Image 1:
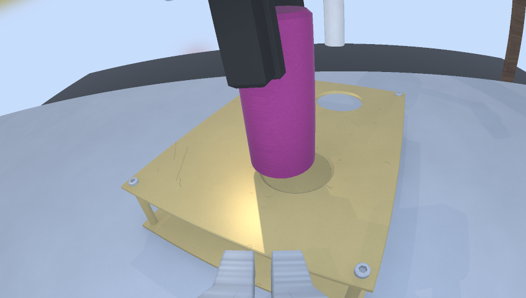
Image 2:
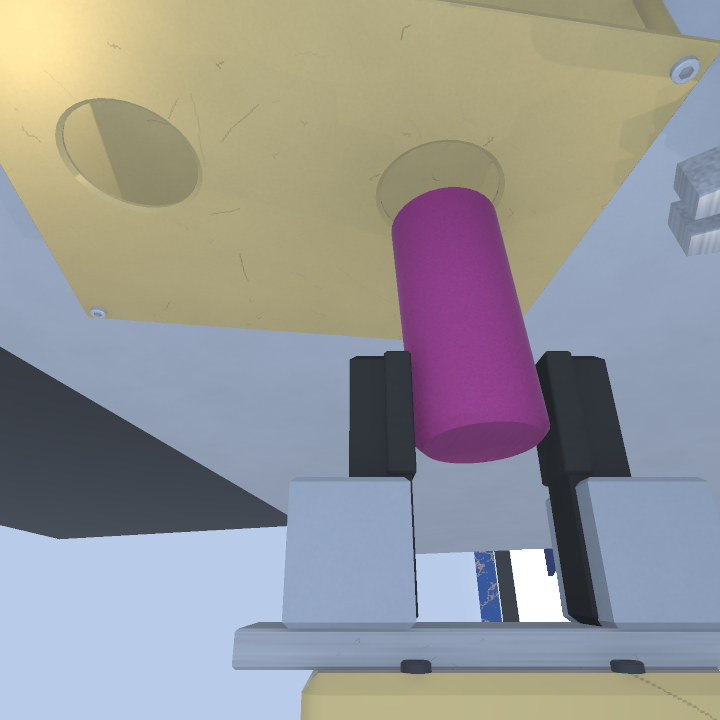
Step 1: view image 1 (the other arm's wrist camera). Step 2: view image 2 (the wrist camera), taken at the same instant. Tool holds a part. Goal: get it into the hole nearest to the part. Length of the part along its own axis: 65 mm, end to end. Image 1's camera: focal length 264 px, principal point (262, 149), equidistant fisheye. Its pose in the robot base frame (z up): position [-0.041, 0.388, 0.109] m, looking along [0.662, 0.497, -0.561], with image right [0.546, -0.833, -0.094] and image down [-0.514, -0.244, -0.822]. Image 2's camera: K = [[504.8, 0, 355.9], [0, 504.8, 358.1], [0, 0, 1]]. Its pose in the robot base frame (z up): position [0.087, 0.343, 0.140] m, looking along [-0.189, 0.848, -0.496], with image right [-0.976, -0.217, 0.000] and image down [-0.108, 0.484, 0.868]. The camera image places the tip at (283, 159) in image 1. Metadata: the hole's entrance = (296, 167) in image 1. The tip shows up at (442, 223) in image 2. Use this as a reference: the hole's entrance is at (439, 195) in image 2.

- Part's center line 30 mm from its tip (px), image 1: (278, 100)
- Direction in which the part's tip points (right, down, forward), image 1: [0.11, 0.80, 0.60]
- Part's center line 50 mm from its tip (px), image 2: (470, 382)
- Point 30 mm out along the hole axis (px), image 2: (449, 282)
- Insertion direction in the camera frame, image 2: [0.00, -0.87, 0.50]
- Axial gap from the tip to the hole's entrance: 4.6 mm
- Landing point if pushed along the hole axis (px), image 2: (441, 211)
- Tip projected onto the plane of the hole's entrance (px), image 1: (283, 167)
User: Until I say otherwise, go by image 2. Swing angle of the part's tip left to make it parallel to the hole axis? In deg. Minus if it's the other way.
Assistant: -2.6
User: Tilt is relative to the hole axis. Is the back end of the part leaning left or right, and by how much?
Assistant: Right, 2.6°
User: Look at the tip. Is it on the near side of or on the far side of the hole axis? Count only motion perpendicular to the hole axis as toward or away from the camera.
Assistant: Far side
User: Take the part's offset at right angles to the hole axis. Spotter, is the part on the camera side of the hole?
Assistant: No
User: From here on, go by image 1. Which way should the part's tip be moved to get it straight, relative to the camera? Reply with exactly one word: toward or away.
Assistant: toward
